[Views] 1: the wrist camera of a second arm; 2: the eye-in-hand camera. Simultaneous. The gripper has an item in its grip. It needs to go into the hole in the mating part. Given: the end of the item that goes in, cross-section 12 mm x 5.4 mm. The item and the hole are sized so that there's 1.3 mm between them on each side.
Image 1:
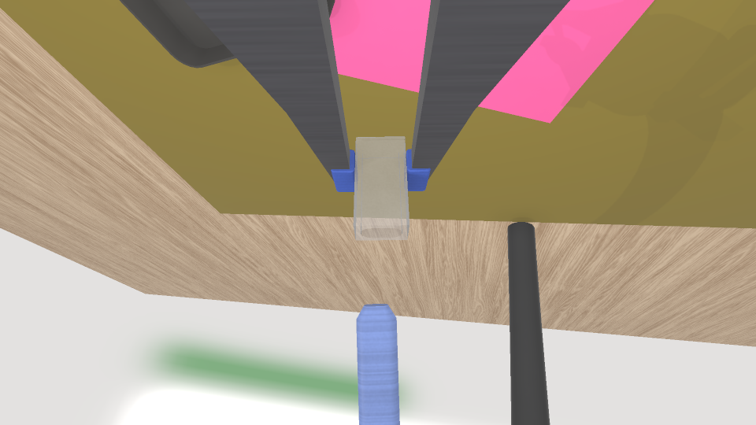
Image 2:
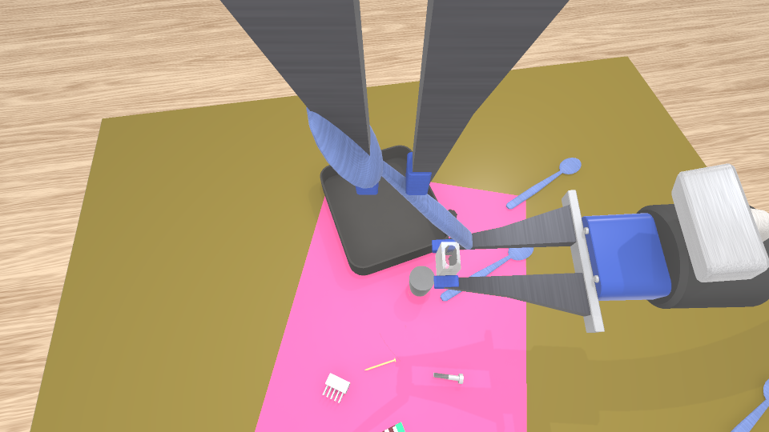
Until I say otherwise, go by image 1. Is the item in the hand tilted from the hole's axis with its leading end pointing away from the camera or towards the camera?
towards
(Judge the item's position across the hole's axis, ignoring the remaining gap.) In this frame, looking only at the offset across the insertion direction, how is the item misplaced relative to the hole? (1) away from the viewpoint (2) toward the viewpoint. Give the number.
2
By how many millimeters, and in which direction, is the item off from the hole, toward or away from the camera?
8 mm toward the camera
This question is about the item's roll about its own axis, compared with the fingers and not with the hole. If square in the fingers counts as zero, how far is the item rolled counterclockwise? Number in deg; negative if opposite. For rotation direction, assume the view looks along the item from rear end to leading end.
0
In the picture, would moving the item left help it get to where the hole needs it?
No
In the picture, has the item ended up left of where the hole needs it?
Yes
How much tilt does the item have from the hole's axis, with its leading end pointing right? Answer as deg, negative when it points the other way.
-1
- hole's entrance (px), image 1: [381, 233]
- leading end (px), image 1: [376, 305]
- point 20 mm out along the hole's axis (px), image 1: [382, 289]
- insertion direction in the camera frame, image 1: [-0.01, -0.88, 0.48]
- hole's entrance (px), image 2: [451, 255]
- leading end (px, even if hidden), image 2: [469, 241]
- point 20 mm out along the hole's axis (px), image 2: [455, 247]
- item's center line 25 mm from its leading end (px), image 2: [457, 231]
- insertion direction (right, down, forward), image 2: [0.01, 0.35, 0.93]
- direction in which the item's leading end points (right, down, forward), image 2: [0.46, 0.29, 0.84]
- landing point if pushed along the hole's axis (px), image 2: [462, 252]
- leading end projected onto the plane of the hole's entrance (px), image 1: [375, 223]
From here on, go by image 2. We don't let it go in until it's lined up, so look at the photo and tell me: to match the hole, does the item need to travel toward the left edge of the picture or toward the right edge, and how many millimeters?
Toward the left edge, 8 mm
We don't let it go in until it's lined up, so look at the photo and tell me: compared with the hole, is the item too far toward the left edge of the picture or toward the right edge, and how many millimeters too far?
Toward the right edge, 8 mm
